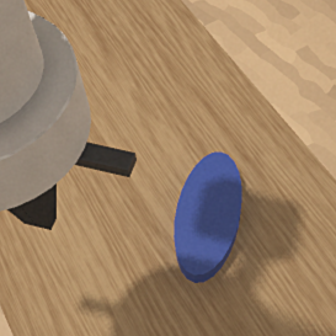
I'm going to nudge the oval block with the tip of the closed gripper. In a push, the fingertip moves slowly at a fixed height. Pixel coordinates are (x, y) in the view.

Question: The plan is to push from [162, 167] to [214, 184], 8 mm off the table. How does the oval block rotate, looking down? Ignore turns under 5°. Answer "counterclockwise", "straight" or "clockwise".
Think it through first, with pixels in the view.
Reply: In the view, it goes mostly right.
The center of mass is at [208, 214].
The push's line passes above the center of mass.
Pushing right, above the center of mass, turns it clockwise.
Answer: clockwise
